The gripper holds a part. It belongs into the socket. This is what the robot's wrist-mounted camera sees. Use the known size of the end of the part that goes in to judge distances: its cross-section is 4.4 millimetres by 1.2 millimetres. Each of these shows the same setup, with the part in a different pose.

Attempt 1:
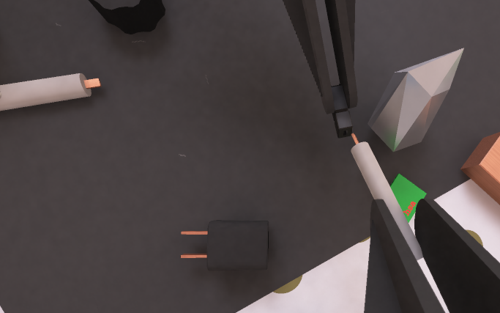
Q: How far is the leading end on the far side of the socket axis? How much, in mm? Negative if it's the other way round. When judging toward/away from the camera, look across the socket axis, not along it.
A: 0.8

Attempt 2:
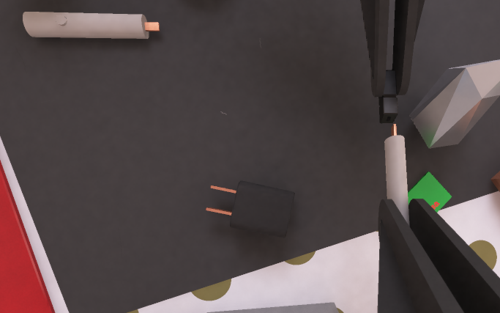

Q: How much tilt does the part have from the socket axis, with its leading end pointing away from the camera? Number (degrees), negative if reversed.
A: 0

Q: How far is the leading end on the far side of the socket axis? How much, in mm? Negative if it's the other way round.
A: -1.0

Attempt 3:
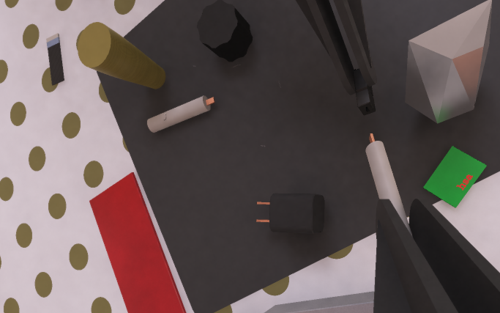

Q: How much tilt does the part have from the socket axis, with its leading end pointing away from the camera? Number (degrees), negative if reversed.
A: 4

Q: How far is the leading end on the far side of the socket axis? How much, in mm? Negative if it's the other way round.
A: -4.0

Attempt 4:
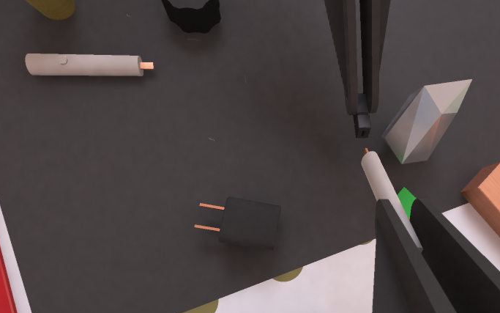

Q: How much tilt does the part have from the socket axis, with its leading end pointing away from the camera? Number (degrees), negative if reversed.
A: 17

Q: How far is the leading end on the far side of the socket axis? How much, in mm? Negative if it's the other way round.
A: 1.8

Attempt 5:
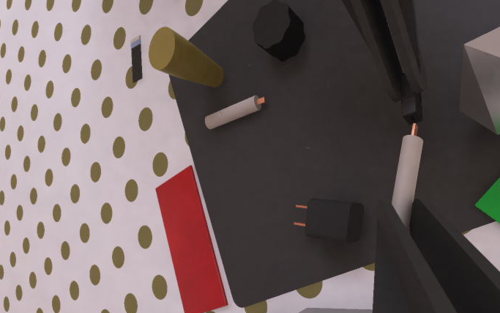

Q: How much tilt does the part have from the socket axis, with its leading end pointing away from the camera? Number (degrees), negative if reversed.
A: -5

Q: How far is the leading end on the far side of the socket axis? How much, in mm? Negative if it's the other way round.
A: -3.8

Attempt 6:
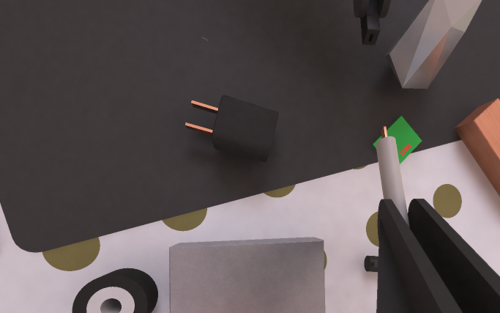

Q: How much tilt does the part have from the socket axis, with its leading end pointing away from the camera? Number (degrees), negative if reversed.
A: -1

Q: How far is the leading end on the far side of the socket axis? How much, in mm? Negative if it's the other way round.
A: 2.2

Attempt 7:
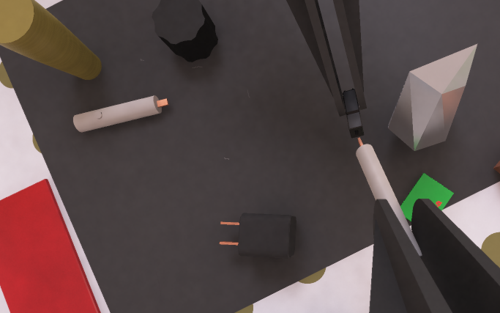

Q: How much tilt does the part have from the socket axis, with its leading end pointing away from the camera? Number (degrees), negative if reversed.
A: 5

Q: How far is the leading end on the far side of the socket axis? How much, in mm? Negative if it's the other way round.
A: -2.4
